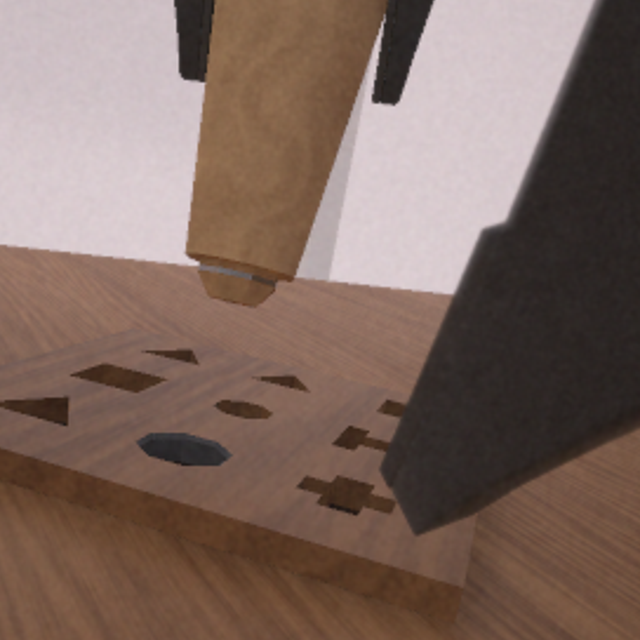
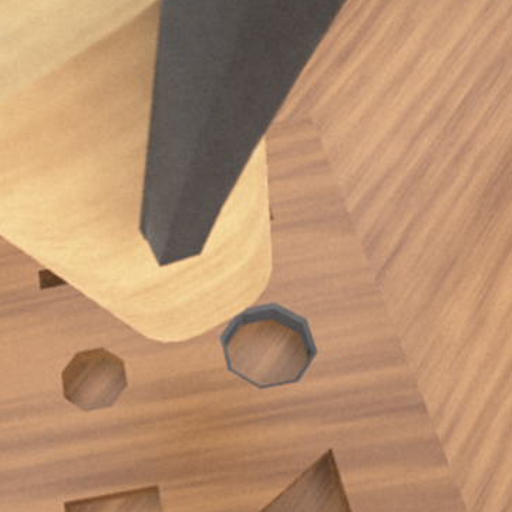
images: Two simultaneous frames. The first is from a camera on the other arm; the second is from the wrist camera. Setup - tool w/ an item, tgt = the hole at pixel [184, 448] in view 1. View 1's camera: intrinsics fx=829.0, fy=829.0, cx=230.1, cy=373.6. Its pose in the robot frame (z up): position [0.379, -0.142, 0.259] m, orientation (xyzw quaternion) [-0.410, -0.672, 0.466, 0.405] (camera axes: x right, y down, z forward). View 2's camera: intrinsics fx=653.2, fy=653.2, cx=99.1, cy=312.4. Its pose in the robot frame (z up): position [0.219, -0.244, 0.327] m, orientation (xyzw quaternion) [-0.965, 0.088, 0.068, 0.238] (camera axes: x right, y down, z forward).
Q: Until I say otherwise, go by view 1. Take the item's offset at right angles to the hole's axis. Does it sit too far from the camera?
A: Yes.
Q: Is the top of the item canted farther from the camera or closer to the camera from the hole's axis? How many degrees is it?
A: 11 degrees farther
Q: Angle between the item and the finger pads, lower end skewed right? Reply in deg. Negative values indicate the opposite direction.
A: -4
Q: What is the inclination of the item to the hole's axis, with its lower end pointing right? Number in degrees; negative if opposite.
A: -4
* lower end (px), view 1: (232, 301)
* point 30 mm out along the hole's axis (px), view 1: (209, 293)
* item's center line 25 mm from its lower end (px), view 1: (261, 176)
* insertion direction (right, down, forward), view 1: [-0.16, 0.96, 0.24]
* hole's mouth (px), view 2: (267, 344)
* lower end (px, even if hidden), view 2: (199, 287)
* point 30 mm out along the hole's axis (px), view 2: (277, 266)
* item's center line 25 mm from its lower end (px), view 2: (152, 204)
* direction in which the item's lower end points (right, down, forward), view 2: [0.37, 0.39, 0.84]
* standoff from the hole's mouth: 27.4 mm
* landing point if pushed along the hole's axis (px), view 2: (204, 354)
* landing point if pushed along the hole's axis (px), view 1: (210, 433)
